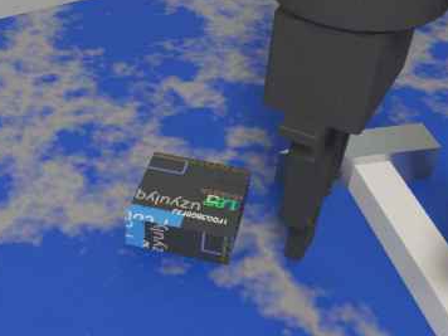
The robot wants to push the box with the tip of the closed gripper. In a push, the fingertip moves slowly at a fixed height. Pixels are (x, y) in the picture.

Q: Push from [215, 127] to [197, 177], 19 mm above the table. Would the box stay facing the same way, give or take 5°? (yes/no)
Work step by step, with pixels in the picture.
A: In the picture, it goes mostly down.
The center of mass is at [189, 206]. Projected to the push's height, it's at [190, 196].
The push's line passes through the center of mass.
Pushing down, through the center of mass, slides it with almost no turn.
Answer: yes
